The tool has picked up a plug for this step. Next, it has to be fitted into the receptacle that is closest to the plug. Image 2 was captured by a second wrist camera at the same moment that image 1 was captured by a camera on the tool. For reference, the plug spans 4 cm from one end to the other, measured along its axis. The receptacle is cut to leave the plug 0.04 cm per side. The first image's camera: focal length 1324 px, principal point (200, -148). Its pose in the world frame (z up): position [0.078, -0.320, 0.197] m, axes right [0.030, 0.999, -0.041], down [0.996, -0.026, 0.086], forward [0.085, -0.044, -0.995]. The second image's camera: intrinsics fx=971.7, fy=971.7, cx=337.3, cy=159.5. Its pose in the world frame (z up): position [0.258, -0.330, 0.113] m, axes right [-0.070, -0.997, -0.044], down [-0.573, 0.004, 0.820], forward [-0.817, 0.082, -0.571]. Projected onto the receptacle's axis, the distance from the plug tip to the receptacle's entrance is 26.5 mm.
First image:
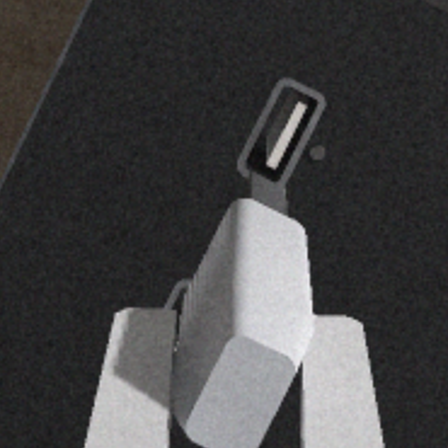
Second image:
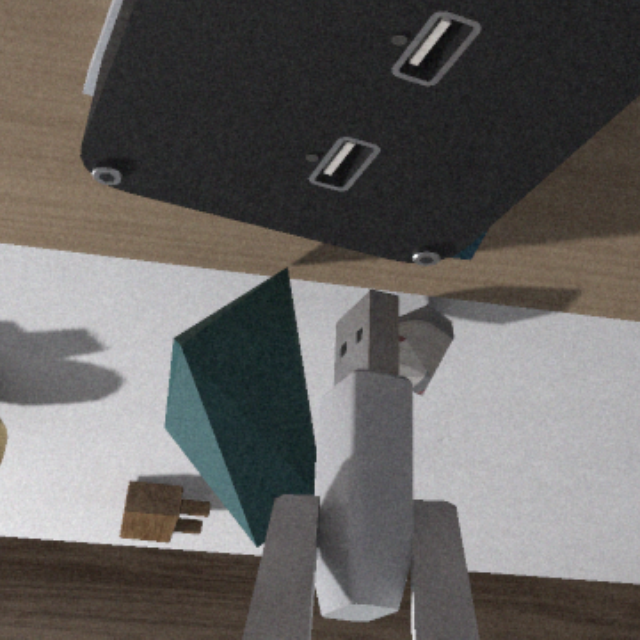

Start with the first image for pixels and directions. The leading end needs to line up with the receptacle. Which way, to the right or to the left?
Right
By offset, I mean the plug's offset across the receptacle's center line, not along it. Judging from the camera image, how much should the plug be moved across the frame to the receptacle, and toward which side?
5 mm toward the right
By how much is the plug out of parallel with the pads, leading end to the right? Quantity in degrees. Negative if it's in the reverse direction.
0.2
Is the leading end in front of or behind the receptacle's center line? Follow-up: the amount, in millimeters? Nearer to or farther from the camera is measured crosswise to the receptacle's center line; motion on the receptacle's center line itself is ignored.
2 mm behind
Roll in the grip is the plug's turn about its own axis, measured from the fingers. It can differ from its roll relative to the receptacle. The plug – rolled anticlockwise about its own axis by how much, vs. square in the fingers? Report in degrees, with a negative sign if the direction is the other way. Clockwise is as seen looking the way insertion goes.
-24.4
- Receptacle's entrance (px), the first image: (280, 134)
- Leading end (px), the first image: (245, 225)
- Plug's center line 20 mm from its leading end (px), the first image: (243, 299)
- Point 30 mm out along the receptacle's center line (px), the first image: (286, 215)
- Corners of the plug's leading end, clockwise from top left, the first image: (250, 170), (286, 187), (240, 279), (204, 262)
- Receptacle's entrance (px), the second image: (343, 164)
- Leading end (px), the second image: (367, 308)
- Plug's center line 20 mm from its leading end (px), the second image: (363, 448)
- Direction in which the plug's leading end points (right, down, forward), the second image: [0.04, -0.82, 0.57]
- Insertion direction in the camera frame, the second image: [0.04, -0.82, 0.57]
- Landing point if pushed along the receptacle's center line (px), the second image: (371, 156)
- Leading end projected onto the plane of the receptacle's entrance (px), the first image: (247, 152)
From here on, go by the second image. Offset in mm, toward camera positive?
3 mm
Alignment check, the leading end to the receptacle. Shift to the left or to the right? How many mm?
4 mm left
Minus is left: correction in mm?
-4 mm
